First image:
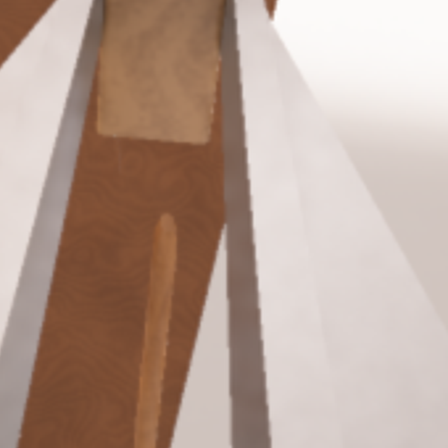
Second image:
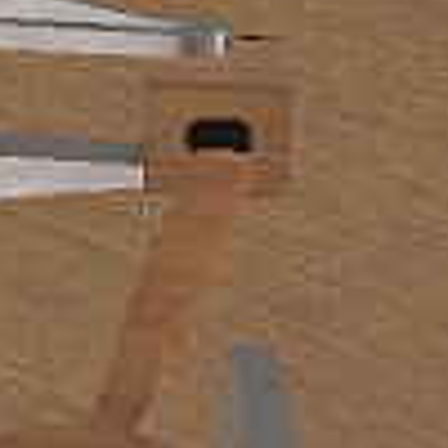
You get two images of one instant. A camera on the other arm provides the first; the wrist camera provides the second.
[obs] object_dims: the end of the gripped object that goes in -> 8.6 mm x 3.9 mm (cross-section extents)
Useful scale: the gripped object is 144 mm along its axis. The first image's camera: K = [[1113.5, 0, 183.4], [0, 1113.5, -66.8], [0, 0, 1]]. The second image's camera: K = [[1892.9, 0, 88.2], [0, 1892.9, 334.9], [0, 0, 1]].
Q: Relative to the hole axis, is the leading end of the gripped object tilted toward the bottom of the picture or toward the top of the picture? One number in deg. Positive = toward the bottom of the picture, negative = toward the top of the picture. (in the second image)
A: 0
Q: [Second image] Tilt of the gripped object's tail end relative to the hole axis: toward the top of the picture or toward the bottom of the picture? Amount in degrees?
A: 0°
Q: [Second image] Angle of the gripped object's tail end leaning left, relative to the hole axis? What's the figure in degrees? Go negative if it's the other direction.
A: 8
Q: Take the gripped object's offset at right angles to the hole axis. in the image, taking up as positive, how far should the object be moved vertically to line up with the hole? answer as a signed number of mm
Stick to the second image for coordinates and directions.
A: -4.1 mm
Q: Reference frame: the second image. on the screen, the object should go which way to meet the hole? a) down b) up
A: a
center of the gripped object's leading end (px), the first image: (167, 222)
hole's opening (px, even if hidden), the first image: (156, 95)
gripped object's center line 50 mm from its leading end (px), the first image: (146, 424)
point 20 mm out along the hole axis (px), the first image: (148, 181)
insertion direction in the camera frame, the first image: [0.08, -0.85, -0.52]
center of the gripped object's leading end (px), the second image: (227, 158)
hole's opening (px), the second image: (219, 138)
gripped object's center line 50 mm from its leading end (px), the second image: (182, 262)
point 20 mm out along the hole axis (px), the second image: (223, 170)
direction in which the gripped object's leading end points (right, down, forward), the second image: [0.17, -0.32, 0.93]
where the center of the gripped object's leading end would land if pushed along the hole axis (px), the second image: (219, 112)
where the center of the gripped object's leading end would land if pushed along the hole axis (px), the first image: (180, 97)
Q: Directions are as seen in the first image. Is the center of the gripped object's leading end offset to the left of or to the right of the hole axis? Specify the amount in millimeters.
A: right, 4.1 mm
